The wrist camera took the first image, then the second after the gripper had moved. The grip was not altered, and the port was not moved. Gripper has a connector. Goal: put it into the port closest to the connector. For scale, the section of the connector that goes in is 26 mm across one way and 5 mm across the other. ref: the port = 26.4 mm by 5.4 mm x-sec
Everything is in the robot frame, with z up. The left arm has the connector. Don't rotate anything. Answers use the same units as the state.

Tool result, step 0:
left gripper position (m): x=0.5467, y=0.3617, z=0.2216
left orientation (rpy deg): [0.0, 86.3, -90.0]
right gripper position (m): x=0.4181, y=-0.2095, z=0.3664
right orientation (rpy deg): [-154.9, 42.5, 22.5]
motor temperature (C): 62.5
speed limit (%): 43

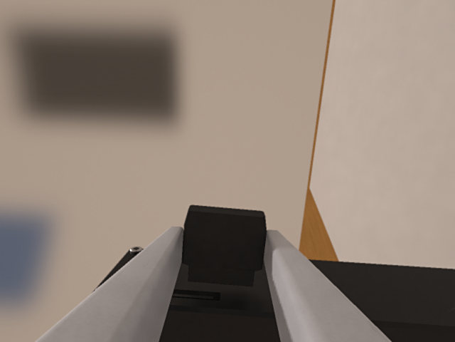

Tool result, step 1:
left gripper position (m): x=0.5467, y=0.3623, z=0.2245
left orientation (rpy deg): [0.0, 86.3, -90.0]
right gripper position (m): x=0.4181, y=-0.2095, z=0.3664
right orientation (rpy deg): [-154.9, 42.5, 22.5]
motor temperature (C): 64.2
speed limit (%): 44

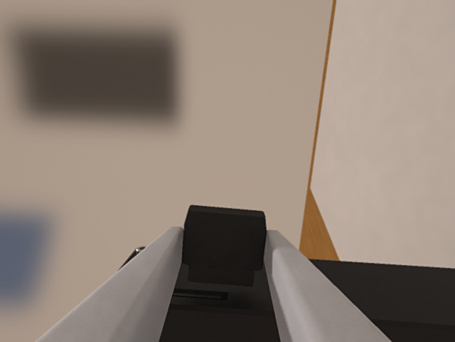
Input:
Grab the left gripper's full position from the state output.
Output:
x=0.5467, y=0.3623, z=0.2245

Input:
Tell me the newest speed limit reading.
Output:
44%

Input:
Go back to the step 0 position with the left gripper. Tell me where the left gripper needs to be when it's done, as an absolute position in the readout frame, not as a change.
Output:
x=0.5467, y=0.3617, z=0.2216
